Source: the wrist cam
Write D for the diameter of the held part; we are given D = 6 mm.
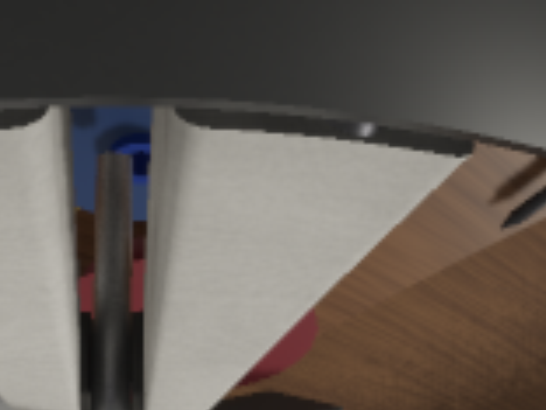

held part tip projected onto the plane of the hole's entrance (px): [114, 144]
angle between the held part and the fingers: 116.8 degrees
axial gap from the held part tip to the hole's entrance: 3.3 mm
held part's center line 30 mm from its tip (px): [112, 336]
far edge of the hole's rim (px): [141, 175]

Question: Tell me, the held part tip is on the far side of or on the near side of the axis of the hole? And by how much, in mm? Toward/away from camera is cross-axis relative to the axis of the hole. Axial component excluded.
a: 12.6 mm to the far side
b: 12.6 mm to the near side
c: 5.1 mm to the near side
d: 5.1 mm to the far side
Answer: c

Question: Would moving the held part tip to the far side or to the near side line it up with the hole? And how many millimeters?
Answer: far side, 5.1 mm

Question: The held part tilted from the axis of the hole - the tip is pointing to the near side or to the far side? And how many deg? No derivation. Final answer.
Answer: near side, 21.9 degrees

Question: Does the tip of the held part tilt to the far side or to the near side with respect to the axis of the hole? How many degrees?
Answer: near side, 21.9 degrees
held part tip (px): [114, 158]
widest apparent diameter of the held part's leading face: 38 px
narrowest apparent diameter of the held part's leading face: 12 px
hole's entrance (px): [141, 164]
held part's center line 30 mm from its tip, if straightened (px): [114, 311]

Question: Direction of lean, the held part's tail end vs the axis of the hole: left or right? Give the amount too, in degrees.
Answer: left, 1.2 degrees
